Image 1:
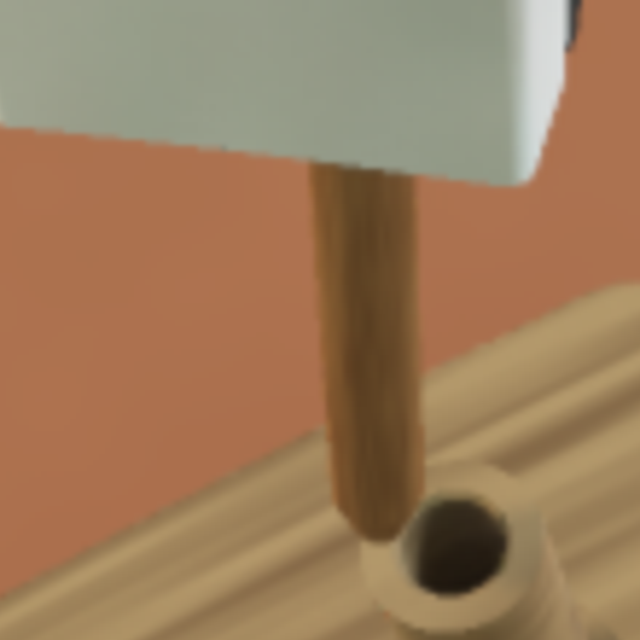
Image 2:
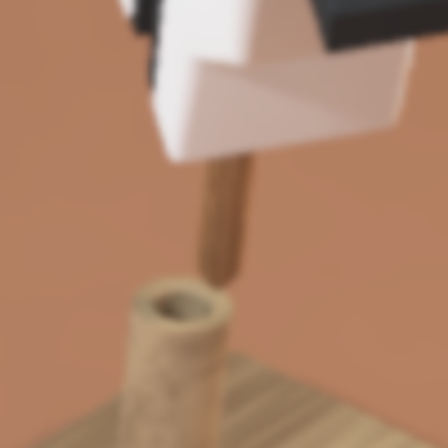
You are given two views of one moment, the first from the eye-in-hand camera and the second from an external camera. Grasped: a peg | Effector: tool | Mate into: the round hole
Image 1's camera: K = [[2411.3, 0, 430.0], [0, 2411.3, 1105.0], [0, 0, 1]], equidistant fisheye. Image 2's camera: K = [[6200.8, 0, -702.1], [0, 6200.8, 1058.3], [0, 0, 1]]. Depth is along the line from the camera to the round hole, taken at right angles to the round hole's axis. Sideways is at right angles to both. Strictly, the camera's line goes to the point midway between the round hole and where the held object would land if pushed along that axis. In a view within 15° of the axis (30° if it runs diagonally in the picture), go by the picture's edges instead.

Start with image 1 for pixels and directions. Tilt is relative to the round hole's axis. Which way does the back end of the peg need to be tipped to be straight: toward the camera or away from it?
The back end needs to be tipped toward the camera.

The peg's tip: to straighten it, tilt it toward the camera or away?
Away, by 12°.

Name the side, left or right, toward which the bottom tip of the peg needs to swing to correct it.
right

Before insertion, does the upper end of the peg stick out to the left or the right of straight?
right

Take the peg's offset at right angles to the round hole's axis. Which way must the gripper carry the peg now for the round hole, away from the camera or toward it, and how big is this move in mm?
Toward the camera, 1.8 mm.

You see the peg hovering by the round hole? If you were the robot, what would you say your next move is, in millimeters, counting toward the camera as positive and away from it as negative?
+1.8 mm
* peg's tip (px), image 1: (379, 526)
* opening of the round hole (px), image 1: (451, 545)
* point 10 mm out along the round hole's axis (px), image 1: (415, 468)
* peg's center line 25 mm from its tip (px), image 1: (362, 171)
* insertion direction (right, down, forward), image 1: [0.19, 0.17, 0.97]
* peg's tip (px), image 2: (217, 280)
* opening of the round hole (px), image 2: (182, 304)
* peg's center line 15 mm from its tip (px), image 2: (228, 186)
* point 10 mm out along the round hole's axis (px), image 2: (191, 219)
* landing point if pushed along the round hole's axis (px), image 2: (215, 299)
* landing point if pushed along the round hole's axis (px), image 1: (388, 543)

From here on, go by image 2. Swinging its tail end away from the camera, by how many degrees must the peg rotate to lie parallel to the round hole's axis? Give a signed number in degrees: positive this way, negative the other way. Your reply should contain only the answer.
+20

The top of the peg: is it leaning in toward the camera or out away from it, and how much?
In toward the camera, 20 degrees
